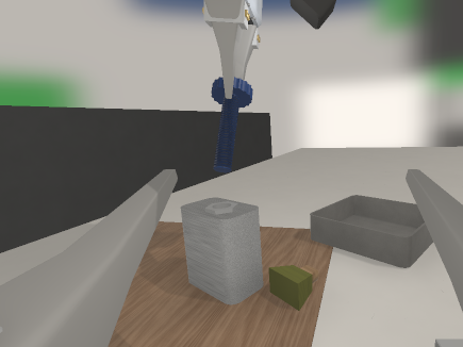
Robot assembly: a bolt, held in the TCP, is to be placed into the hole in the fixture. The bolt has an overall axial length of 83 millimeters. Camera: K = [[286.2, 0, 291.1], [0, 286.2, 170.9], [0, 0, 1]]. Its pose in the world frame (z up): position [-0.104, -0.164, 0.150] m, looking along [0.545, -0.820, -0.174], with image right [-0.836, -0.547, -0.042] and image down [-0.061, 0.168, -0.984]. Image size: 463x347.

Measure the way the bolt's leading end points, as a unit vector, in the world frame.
[-0.18, 0.44, -0.88]
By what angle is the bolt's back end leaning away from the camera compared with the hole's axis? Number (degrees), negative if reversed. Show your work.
If it were straight, the bolt would be seen about 81° from end-on
It's seen about 107° from end-on
Its back end leans 107 - 81 = 26° farther from the camera, so its leading end points closer to the camera
Final answer: 26
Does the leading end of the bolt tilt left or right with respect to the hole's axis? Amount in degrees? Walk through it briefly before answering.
Leading end at (222, 170)
50 mm back along its center line: (229, 119)
If it were straight, that would be at (217, 111)
The difference has a component of 11.7 px right
At about 1.16 px/mm, that's 11.7 / 1.16 = 10.1 mm
Its back end leans asin(10.1 / 50) = 12° that way, so its leading end points left
Final answer: Left, 12 degrees
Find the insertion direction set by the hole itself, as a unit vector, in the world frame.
[0.00, 0.00, -1.00]
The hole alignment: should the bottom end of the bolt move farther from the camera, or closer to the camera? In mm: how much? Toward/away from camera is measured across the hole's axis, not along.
Unclear from this view: somewhere between 12.0 mm closer and 2.0 mm farther. A closer look or another angle would help.
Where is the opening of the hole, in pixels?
(221, 205)
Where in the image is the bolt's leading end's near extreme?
(222, 167)
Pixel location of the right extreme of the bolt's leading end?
(230, 171)
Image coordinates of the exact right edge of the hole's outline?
(231, 204)
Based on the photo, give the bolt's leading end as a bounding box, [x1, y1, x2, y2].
[213, 167, 230, 172]
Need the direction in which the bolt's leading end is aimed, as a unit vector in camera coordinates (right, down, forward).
[-0.05, 0.95, -0.30]
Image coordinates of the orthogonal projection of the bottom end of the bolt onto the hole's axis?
(218, 170)
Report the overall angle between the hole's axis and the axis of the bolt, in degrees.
28 degrees
